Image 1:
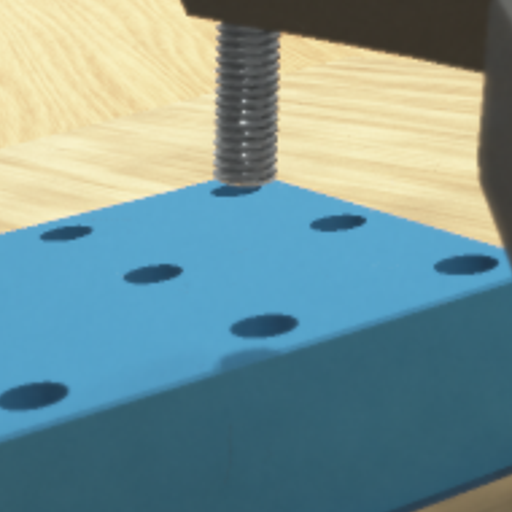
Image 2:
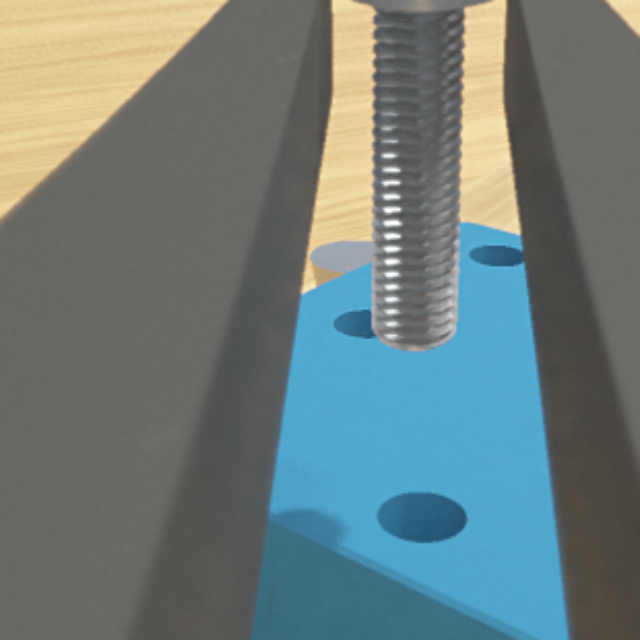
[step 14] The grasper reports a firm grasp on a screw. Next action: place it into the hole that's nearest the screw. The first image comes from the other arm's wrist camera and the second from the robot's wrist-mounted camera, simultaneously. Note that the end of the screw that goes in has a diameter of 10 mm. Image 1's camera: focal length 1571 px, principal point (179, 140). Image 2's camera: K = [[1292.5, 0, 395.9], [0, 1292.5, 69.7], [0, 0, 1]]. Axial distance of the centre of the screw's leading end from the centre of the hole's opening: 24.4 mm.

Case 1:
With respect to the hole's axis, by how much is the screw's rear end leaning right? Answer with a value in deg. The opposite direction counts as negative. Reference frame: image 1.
8.1
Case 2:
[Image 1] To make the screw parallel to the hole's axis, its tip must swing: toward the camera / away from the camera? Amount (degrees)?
4.8 degrees toward
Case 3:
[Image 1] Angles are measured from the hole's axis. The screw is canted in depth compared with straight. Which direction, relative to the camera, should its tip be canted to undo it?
Toward the camera
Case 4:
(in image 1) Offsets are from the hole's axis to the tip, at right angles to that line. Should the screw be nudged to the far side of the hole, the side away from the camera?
Yes
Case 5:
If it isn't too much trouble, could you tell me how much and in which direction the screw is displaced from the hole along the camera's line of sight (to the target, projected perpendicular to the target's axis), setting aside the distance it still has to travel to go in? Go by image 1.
1.7 mm toward the camera
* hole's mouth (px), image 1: (264, 326)
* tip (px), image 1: (244, 177)
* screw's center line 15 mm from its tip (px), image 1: (247, 81)
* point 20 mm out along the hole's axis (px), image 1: (248, 202)
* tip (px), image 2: (414, 328)
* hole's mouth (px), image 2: (422, 516)
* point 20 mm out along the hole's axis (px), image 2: (426, 362)
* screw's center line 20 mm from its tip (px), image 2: (416, 173)
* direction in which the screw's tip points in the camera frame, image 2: [-0.01, 0.92, 0.38]
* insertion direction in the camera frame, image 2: [-0.02, 0.97, 0.23]
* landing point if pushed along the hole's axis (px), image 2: (408, 518)
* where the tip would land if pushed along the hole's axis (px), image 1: (263, 329)
